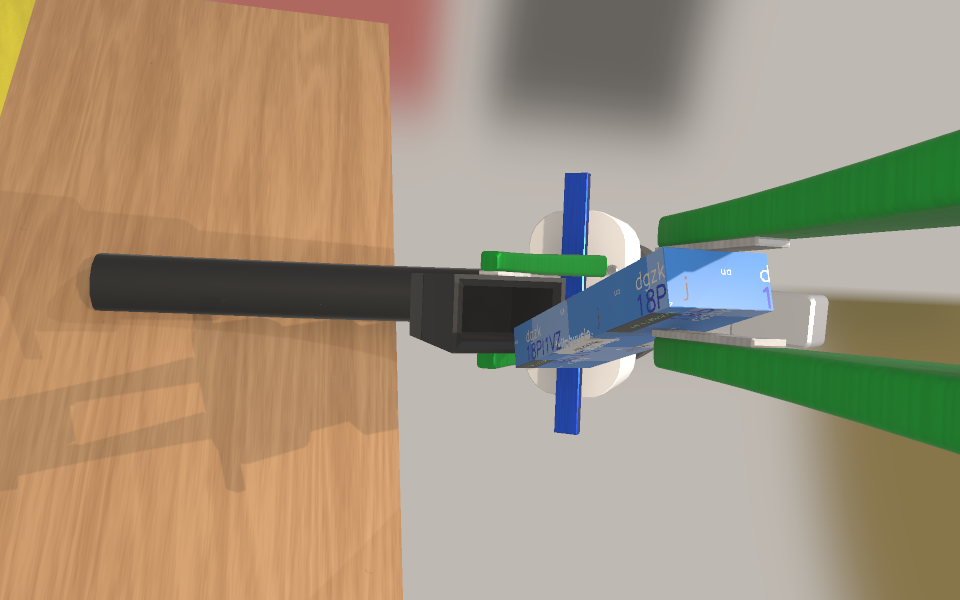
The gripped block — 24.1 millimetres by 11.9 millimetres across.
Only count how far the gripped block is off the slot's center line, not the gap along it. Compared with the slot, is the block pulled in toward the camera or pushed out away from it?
Pushed out

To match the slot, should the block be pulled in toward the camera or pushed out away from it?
Pulled in

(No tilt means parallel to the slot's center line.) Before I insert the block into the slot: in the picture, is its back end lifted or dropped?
Lifted

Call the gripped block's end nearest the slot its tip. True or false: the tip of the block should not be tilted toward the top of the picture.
False

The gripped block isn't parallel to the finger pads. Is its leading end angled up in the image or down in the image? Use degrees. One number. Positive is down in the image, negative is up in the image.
14

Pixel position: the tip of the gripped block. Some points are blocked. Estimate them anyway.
(551, 348)

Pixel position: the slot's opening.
(510, 314)

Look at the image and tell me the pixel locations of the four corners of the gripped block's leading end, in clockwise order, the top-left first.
(513, 328), (586, 330), (589, 368), (515, 367)

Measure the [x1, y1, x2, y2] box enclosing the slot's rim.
[463, 285, 555, 343]

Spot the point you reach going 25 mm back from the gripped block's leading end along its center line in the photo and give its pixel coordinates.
(588, 333)

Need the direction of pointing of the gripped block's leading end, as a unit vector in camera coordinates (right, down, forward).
[-0.30, 0.22, 0.93]

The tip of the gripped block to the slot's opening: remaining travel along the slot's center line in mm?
3 mm

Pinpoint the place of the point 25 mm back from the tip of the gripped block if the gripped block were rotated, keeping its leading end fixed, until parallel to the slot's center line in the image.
(588, 358)

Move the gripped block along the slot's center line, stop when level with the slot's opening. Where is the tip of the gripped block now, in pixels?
(548, 347)
